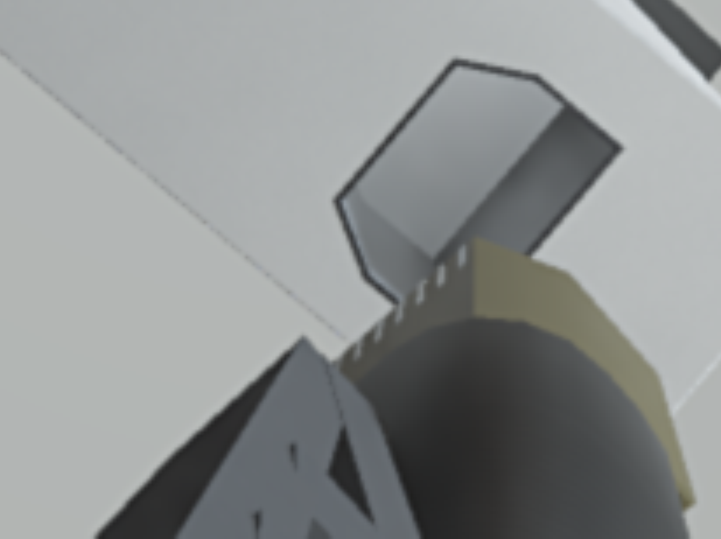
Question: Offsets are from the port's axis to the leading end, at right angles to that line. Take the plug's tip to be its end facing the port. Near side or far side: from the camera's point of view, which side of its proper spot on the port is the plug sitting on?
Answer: Far side

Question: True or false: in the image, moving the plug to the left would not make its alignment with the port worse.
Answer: False

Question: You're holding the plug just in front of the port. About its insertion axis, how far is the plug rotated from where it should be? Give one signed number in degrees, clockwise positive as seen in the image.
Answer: +7.5°

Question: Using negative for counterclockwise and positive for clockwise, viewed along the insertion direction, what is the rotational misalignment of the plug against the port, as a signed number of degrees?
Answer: +7.5°

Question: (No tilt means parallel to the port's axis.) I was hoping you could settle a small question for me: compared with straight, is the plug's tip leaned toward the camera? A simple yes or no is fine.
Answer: No

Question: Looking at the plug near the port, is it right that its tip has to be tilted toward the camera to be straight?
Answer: Yes

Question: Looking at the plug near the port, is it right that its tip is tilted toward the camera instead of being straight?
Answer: No

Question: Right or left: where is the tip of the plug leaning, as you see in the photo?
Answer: right

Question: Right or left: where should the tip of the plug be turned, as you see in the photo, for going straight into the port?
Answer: left
